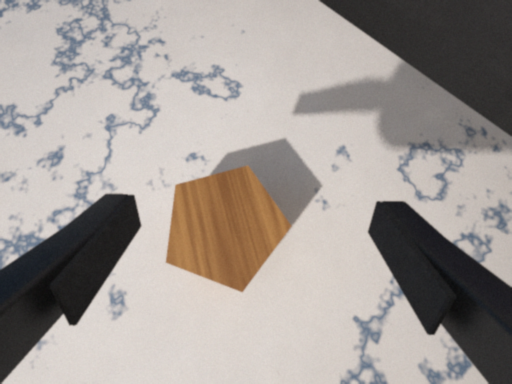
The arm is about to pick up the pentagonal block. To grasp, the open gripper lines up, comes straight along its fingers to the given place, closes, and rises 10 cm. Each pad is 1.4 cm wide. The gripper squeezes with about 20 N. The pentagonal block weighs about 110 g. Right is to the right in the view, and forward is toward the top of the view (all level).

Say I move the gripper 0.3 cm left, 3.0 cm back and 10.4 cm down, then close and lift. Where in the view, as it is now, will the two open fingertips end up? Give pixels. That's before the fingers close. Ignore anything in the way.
(190, 283) and (309, 286)

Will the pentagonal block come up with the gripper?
No.
